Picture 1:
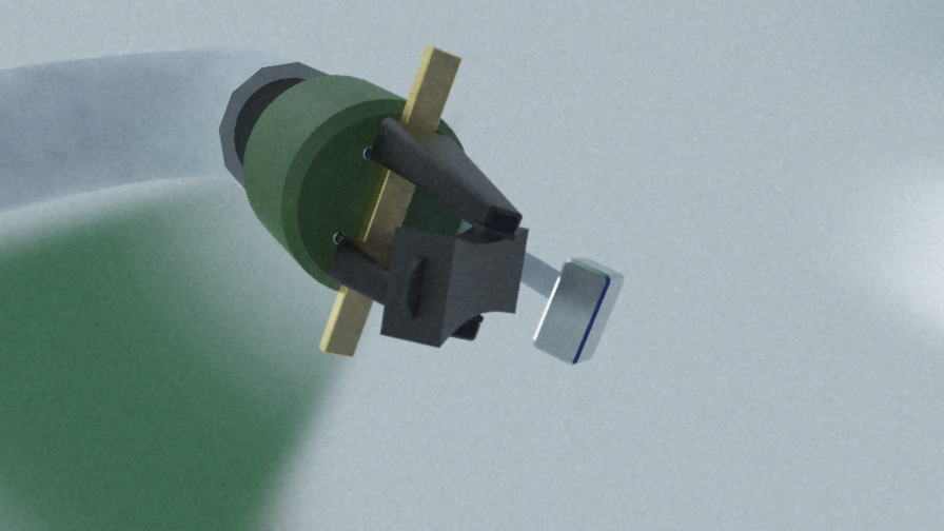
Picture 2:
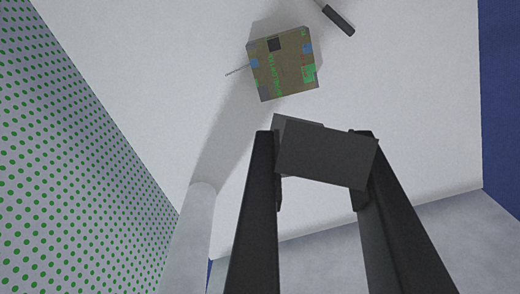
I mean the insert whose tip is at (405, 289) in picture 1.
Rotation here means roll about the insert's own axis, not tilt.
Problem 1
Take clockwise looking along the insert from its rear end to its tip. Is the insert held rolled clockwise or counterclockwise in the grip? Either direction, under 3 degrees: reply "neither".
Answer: clockwise
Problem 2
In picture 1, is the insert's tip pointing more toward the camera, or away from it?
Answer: toward
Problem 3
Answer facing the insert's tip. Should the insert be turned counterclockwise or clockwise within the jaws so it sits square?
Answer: clockwise
